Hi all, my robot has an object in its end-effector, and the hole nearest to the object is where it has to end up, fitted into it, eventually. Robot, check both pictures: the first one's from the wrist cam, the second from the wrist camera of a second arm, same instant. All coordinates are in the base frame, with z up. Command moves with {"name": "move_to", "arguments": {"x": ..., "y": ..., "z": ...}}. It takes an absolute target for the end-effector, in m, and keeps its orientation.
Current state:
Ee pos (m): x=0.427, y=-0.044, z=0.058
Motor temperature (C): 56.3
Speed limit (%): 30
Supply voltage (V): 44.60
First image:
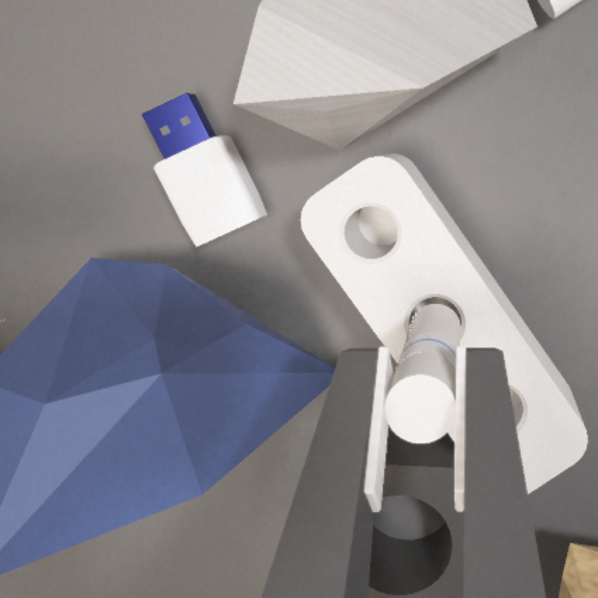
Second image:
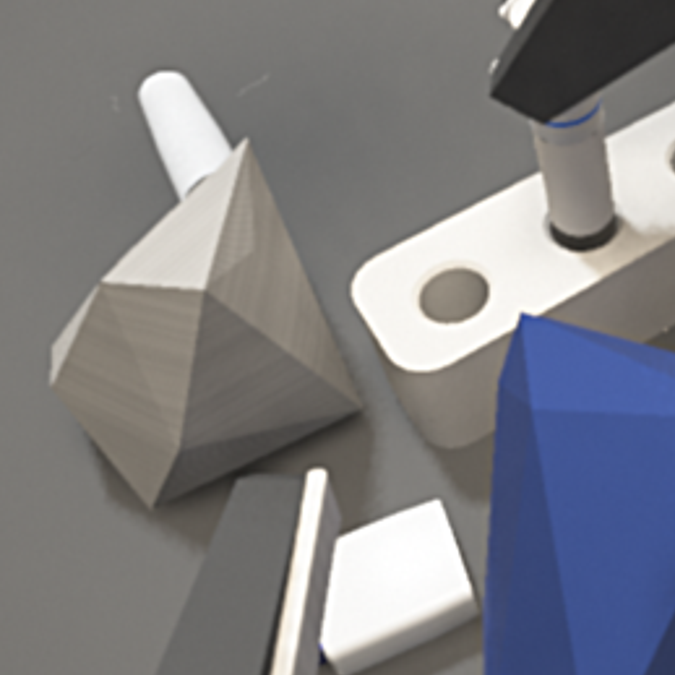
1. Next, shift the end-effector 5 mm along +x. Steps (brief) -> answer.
Now at x=0.427, y=-0.044, z=0.058
Move by x=0.005, y=0.000, z=0.000
x: 0.427 + 0.005 = 0.432
y: -0.044 + 0.000 = -0.044
z: 0.058 + 0.000 = 0.058
So: {"name": "move_to", "arguments": {"x": 0.432, "y": -0.044, "z": 0.058}}

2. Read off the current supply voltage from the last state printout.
44.60 V
